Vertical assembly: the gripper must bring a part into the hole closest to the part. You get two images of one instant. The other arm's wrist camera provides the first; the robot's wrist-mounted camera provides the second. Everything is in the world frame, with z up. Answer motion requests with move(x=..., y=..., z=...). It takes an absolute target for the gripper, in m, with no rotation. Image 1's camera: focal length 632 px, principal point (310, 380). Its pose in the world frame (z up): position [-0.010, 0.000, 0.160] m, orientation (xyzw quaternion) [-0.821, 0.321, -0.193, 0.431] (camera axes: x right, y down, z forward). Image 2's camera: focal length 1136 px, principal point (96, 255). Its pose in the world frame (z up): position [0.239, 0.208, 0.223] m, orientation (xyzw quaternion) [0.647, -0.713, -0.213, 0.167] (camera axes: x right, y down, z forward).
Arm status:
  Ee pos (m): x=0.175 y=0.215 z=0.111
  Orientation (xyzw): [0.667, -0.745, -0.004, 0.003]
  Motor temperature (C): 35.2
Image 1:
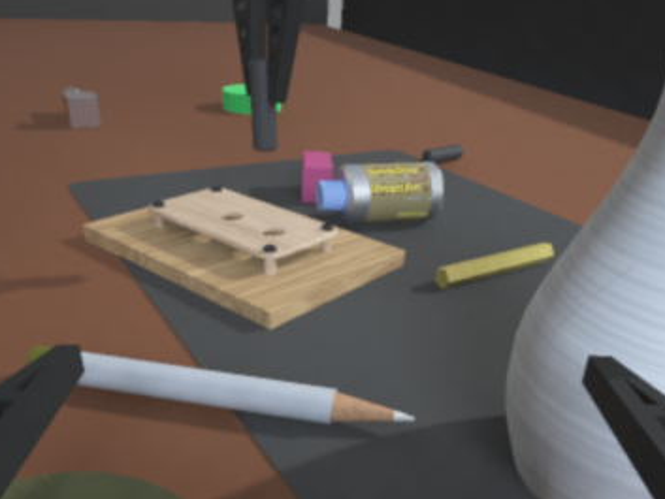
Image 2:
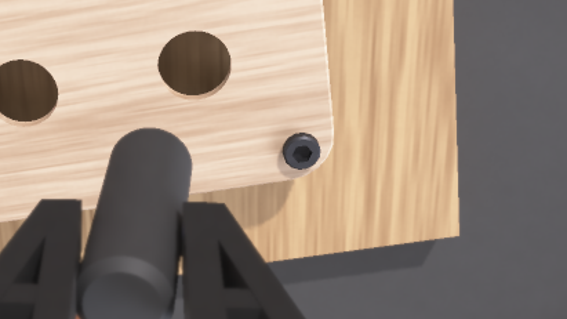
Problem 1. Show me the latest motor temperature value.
35.2 C

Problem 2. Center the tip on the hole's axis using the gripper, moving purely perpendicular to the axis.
move(x=0.174, y=0.208, z=0.111)

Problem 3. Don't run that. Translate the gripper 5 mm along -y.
move(x=0.175, y=0.210, z=0.111)
